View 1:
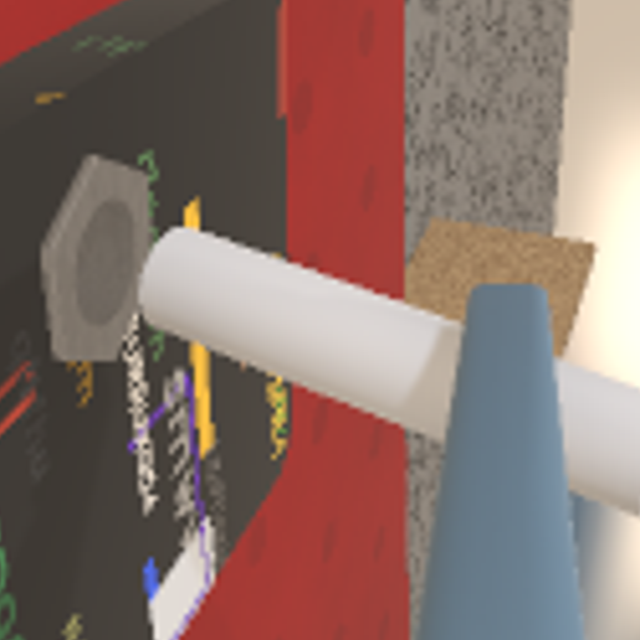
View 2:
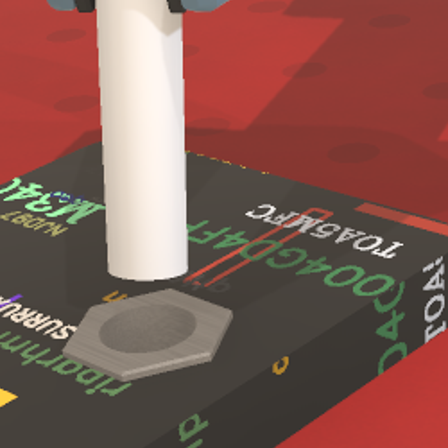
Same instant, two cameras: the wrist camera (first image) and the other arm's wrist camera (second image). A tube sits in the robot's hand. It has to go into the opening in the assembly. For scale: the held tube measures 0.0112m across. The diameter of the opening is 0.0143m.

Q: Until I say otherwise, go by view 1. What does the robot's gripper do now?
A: Tilt the tube's back end 9° toward the top of the picture and 9° further from the camera, pivoting on its tip. Shift the tube 1.5 mm further from the camera. Then slide it straight in.
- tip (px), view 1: (171, 276)
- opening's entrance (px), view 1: (107, 262)
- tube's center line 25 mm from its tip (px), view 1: (369, 351)
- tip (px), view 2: (148, 269)
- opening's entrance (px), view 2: (147, 328)
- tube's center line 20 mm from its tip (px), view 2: (143, 126)
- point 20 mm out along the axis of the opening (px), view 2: (127, 200)
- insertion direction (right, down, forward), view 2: [0.09, 0.83, 0.56]
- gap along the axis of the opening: 8.9 mm
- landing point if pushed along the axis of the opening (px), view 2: (156, 324)
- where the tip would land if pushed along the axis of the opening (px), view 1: (100, 265)
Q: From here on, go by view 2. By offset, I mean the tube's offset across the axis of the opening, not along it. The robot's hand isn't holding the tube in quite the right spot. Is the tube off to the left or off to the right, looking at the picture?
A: It's off to the right.
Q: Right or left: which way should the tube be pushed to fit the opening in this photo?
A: It should be pushed to the left.
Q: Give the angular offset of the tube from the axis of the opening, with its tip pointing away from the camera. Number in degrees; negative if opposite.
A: -11
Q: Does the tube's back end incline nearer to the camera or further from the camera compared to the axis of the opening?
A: further
